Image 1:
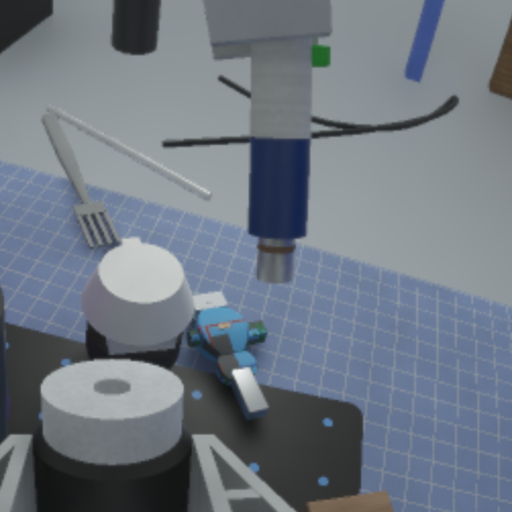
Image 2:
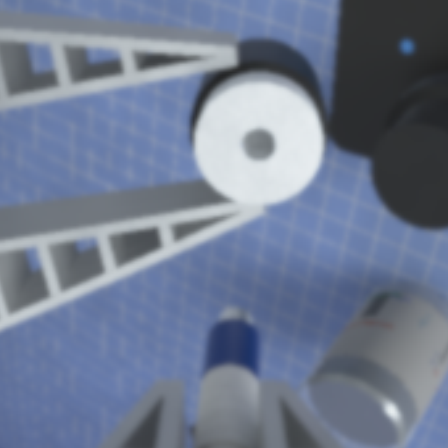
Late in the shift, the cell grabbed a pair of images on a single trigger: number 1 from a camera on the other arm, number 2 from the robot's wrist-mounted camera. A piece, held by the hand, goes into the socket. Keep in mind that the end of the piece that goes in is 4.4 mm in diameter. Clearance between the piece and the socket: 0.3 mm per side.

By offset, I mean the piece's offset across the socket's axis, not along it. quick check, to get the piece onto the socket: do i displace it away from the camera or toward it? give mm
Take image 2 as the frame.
toward the camera, 20.1 mm
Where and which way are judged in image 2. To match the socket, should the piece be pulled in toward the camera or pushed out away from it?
Pulled in
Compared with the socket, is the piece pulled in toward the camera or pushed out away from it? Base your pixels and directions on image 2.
Pushed out
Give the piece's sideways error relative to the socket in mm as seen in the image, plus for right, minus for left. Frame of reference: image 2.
-1.8 mm
